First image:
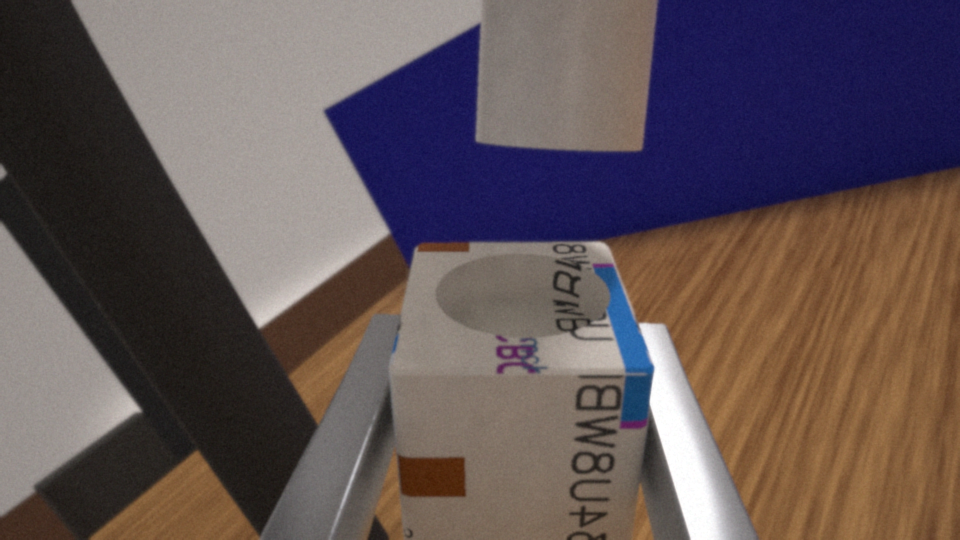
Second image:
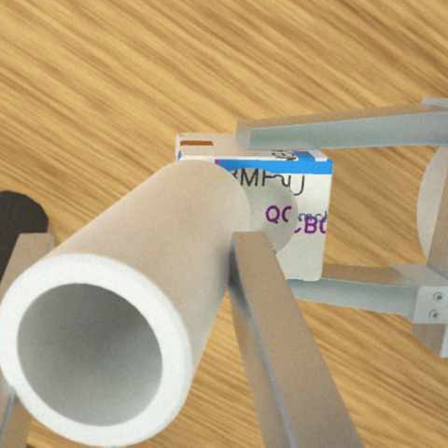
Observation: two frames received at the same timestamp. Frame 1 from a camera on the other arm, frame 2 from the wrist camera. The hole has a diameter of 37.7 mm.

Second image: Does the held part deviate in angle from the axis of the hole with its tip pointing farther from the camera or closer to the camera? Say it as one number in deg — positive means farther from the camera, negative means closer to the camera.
7
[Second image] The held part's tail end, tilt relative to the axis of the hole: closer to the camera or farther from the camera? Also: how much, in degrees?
7 degrees closer
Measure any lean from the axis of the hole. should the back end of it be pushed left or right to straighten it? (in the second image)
right
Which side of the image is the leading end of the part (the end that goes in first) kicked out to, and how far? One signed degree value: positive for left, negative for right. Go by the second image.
-11°
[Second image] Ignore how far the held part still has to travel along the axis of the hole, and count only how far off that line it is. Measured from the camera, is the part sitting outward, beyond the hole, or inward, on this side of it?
Inward
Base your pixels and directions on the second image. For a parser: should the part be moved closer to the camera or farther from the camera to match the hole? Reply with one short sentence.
It should be moved farther from the camera.
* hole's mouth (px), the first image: [522, 290]
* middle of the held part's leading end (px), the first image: [558, 144]
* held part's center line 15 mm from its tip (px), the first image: [563, 75]
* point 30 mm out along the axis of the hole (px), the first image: [525, 156]
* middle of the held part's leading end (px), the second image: [193, 214]
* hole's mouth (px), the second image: [247, 216]
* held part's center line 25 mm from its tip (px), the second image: [178, 234]
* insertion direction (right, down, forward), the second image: [0.08, -0.29, 0.95]
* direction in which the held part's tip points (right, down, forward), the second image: [0.30, -0.22, 0.93]
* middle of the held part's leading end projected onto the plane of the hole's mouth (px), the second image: [190, 193]
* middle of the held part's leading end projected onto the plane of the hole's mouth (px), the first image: [553, 248]
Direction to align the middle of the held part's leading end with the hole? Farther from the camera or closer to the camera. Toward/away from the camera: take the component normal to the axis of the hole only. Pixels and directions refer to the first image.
closer
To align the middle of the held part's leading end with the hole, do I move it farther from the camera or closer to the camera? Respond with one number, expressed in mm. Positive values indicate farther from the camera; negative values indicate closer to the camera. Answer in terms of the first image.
-22.2
